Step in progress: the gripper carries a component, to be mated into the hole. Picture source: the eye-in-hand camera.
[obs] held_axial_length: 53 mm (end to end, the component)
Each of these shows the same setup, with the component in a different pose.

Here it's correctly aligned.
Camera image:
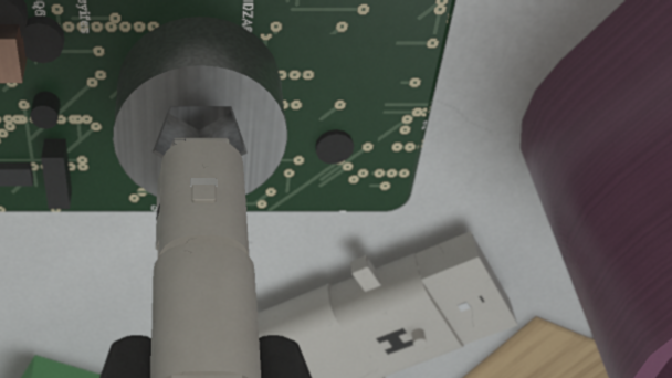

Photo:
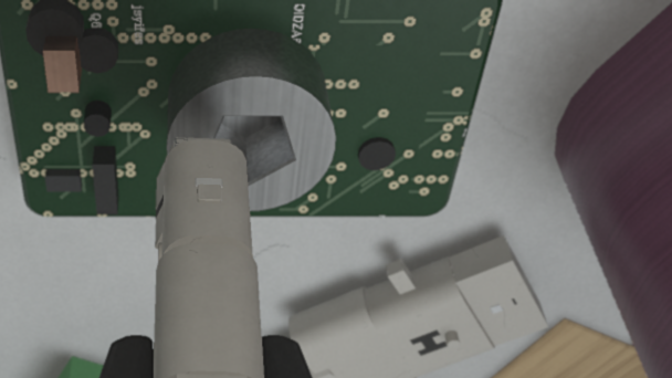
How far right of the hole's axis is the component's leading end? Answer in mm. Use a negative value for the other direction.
-6.8

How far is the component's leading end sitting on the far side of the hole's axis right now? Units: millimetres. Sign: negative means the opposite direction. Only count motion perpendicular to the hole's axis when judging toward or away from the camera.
-3.6

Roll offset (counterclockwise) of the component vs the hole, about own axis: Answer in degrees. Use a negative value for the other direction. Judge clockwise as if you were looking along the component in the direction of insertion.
-2

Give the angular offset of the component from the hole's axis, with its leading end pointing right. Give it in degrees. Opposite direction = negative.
0

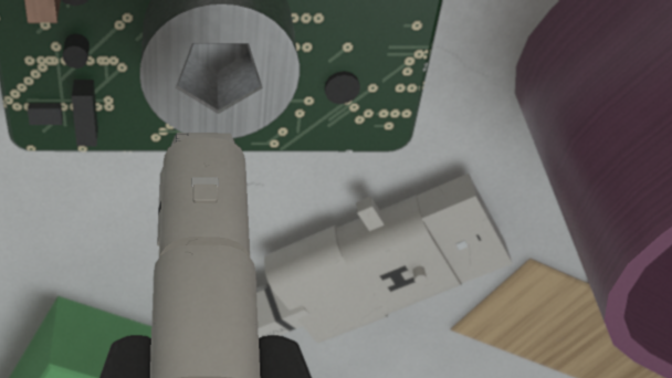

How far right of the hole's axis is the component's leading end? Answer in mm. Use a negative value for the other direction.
-2.5

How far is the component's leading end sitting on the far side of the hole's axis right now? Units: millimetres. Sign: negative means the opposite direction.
-2.0

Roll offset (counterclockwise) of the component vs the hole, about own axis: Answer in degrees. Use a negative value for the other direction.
0

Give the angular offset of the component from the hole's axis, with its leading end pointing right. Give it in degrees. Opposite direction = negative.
0

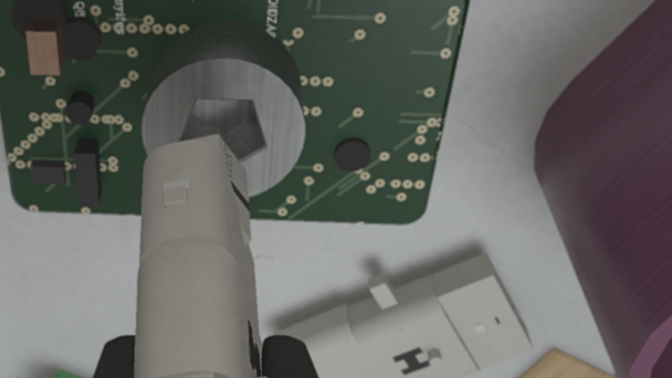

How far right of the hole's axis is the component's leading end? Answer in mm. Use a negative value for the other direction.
-2.7

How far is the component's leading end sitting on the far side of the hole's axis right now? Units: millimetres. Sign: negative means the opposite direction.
-2.7

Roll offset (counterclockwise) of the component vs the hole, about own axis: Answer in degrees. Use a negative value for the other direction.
14

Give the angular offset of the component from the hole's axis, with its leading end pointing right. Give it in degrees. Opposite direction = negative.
-3

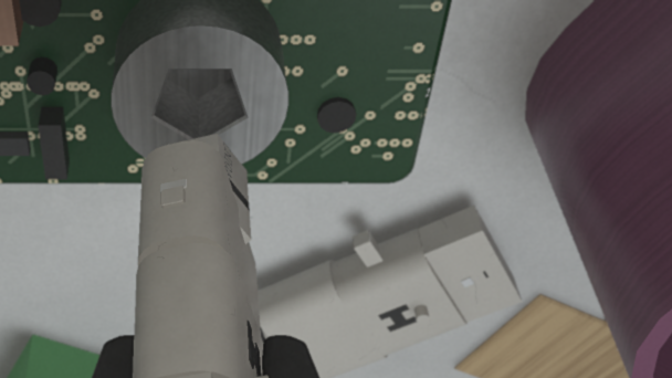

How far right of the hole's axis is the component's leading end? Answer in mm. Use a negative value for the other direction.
0.0

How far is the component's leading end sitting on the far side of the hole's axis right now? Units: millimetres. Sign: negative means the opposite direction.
4.6

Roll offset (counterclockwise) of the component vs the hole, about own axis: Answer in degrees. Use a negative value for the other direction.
16

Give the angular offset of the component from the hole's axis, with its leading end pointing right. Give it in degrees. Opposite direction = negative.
0

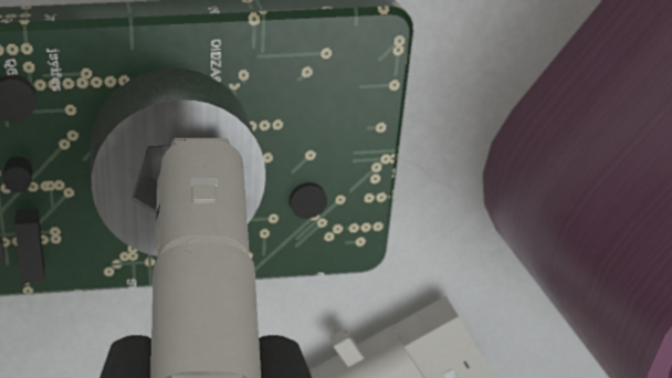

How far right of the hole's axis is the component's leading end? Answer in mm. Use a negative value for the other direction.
3.2

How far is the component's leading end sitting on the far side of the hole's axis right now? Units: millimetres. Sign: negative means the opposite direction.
-2.4

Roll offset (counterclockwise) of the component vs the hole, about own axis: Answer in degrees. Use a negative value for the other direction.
0

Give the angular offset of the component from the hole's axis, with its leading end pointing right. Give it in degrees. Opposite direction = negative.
8

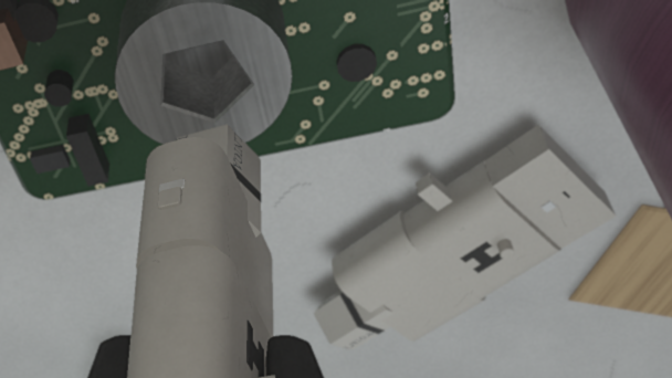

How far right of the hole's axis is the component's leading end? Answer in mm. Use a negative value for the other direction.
1.2

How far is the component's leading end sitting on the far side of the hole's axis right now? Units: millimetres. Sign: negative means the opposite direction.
4.8

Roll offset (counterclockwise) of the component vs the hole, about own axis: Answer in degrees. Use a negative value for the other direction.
6

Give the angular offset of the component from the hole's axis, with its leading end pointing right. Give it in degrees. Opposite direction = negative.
3

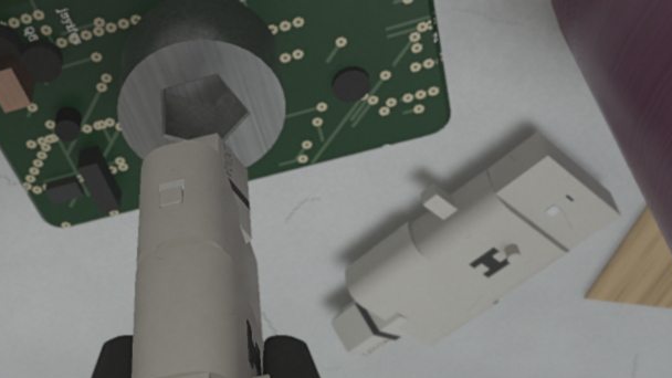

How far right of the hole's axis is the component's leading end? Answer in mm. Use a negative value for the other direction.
-0.1

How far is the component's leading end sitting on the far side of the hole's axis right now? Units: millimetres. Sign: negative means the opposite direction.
0.0

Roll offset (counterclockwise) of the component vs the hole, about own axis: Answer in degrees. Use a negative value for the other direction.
-2

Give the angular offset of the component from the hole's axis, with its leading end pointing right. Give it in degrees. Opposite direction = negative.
0
